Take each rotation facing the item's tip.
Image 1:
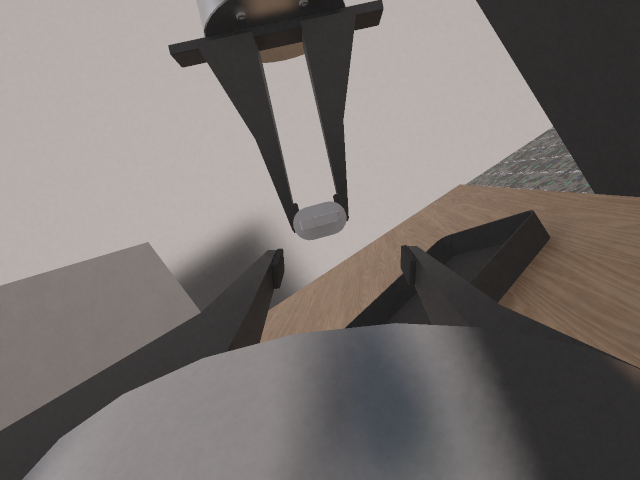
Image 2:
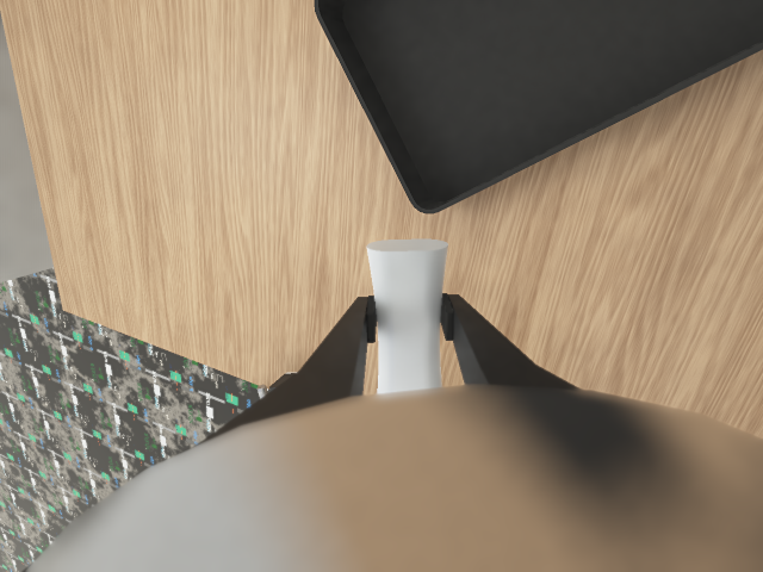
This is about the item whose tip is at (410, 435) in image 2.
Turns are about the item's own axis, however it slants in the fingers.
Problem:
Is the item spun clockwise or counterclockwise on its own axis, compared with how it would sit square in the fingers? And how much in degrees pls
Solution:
3 deg counterclockwise
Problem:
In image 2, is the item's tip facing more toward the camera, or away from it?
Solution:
away
